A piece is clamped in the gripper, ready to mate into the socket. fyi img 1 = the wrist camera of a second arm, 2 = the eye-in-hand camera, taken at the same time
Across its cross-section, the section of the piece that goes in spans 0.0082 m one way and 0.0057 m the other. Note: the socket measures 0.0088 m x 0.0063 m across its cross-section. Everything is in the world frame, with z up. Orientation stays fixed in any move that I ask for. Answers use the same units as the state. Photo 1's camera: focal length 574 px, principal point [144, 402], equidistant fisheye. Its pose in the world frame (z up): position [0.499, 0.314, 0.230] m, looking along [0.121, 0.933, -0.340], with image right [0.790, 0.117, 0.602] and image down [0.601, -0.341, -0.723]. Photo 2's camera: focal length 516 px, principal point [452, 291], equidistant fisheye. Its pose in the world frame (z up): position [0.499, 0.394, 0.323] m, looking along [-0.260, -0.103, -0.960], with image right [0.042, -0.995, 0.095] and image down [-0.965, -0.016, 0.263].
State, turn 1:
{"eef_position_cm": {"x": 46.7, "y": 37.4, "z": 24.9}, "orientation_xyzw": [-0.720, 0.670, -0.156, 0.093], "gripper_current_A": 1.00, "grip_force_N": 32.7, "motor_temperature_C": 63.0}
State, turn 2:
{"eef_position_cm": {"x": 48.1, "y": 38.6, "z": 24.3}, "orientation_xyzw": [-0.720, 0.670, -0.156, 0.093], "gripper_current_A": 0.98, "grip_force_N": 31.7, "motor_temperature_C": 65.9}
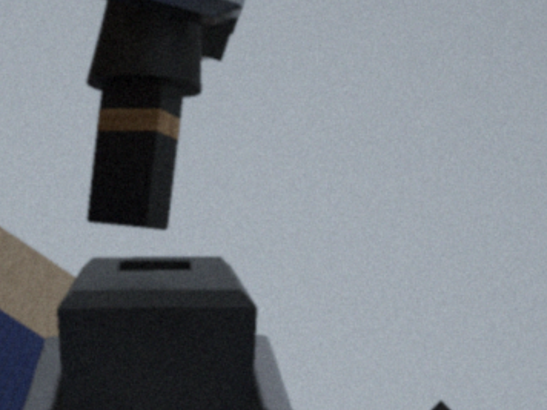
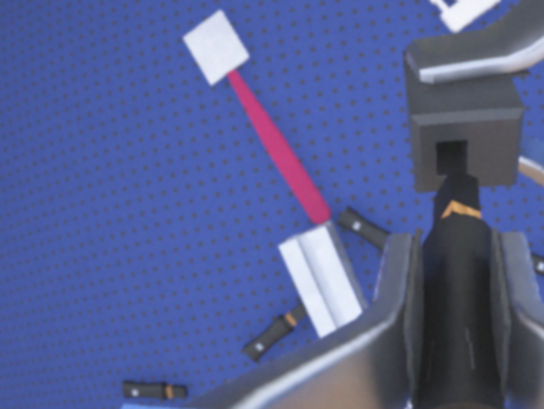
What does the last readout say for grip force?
31.7 N
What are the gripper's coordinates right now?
{"x": 48.1, "y": 38.6, "z": 24.3}
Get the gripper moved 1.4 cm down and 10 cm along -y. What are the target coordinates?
{"x": 48.1, "y": 28.6, "z": 22.9}
